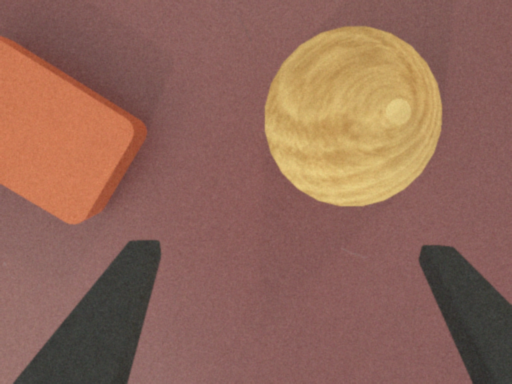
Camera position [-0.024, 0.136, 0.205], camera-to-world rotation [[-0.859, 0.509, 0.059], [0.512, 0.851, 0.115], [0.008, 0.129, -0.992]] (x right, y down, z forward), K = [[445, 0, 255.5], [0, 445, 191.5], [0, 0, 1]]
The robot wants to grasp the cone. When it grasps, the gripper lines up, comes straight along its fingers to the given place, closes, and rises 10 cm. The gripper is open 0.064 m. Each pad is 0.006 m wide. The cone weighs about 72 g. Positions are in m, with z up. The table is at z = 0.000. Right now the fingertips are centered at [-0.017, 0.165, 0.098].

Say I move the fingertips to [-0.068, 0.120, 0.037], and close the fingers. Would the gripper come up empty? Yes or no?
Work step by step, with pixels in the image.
Open fingertips: [248, 31] and [422, 35]
Their height above the table: 0.037 m
Way in: clear.
Between the pads: nothing. They close 0.005 m to the side of it.
Answer: Yes

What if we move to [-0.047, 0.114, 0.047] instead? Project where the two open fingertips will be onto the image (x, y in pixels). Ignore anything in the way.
[184, 42] and [370, 46]

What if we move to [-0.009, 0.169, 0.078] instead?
[158, 254] and [375, 258]

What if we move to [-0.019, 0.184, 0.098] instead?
[208, 307] and [462, 311]
